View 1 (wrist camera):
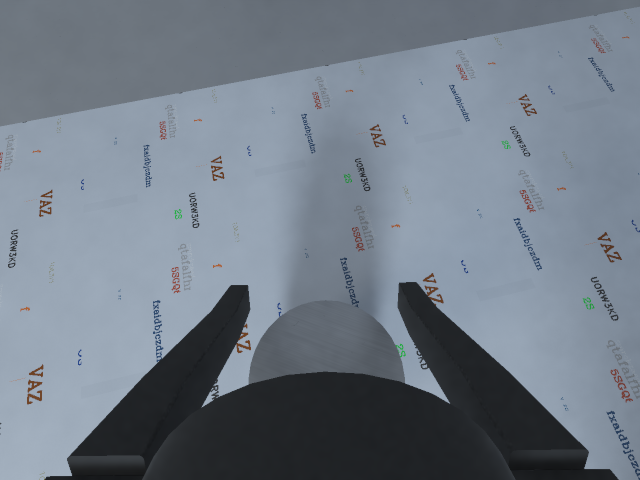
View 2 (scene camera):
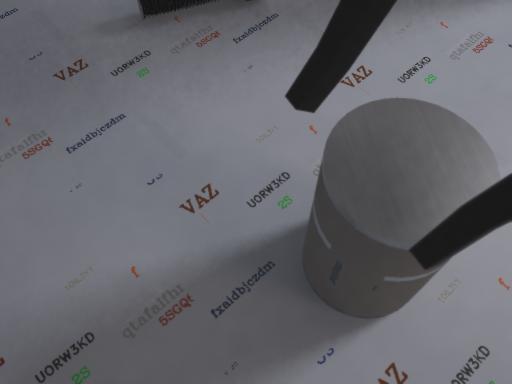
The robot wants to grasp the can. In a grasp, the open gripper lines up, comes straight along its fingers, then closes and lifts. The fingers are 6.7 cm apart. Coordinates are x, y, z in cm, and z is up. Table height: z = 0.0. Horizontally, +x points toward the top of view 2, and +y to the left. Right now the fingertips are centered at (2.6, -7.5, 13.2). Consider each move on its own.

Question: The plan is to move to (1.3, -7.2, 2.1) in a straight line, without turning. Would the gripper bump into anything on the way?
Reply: Yes.

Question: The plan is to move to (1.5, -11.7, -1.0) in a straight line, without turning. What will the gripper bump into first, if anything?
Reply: The can

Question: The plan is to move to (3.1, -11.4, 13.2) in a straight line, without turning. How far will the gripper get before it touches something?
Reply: All the way
